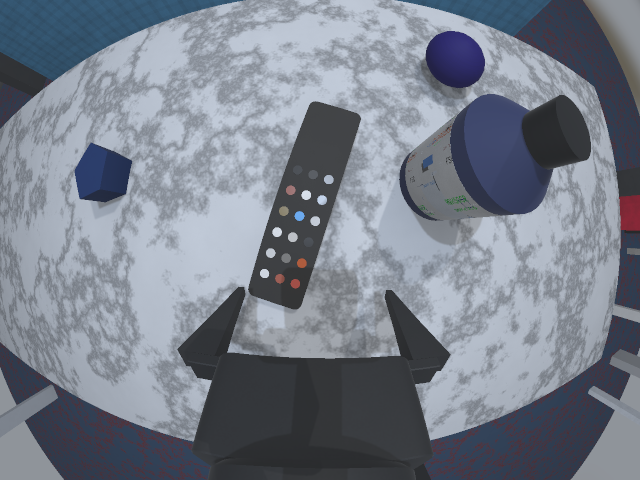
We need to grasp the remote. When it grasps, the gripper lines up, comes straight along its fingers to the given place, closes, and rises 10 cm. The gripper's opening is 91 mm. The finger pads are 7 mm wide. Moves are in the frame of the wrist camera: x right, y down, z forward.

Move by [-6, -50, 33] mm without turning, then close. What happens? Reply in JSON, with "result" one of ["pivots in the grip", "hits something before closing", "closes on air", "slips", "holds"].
{"result": "holds"}

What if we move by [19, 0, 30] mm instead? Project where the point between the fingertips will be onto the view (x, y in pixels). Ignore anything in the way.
[341, 284]
